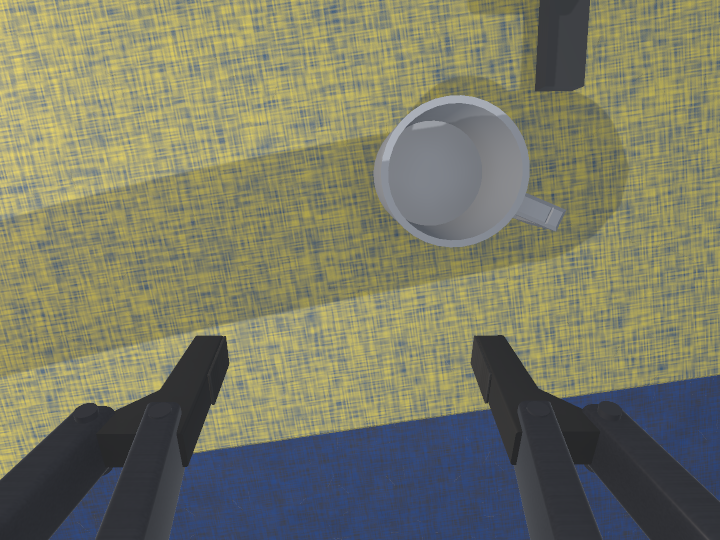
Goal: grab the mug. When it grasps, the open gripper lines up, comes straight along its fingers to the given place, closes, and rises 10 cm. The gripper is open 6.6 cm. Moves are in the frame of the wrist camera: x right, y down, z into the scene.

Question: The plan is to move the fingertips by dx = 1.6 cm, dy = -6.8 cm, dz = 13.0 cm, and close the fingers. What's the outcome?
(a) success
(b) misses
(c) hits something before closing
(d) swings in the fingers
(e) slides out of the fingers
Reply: a

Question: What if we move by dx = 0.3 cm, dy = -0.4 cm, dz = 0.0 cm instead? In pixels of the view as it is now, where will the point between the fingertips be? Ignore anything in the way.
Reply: (360, 336)

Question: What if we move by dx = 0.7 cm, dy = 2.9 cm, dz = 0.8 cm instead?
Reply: (374, 447)

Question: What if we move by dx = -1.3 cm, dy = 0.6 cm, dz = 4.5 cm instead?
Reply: (317, 345)

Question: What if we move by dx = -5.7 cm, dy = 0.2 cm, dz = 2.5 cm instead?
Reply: (173, 343)
